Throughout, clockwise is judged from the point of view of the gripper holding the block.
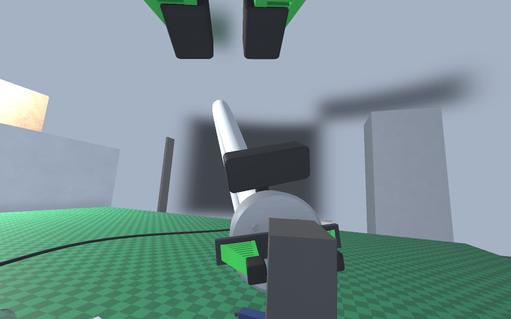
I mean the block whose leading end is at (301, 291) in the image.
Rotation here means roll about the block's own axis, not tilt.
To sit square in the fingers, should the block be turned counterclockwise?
No
